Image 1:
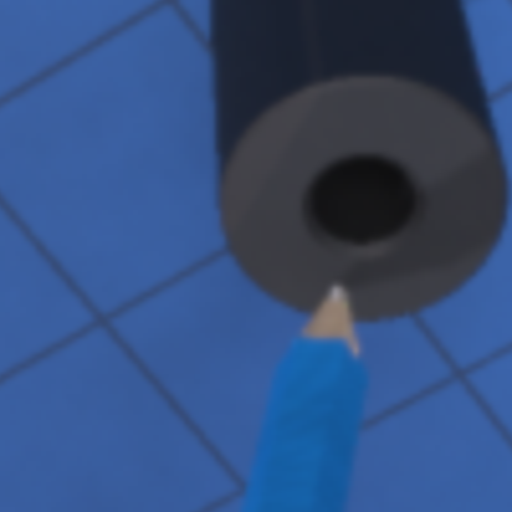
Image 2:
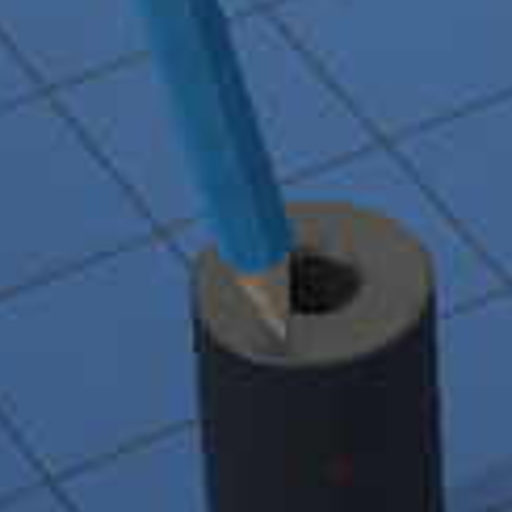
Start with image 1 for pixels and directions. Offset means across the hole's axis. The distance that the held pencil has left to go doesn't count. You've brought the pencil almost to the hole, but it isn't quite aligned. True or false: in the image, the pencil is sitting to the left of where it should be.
True
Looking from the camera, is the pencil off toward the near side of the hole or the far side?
Far side
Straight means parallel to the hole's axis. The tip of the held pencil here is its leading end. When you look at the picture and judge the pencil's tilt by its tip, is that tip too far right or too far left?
The tip is too far right.
